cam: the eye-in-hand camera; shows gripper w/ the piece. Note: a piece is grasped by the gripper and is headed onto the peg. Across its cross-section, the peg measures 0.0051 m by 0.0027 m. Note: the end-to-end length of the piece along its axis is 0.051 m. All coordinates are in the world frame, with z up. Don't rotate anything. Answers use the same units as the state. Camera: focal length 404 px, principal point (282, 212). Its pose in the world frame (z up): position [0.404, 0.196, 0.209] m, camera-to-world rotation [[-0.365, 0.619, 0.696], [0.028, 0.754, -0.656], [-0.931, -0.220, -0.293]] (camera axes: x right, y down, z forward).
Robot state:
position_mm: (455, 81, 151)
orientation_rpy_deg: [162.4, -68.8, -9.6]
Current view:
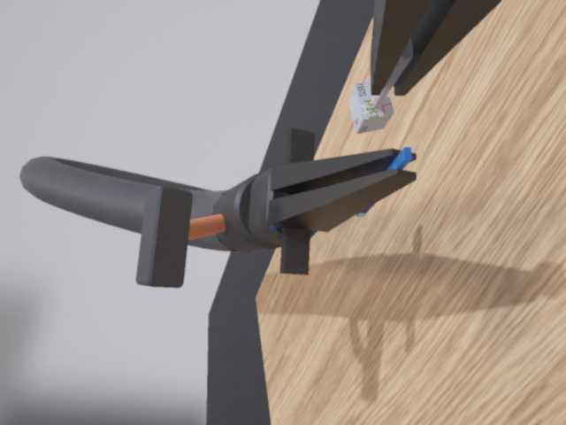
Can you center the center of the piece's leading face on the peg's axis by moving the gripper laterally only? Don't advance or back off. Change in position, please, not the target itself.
(1, 13, -17)
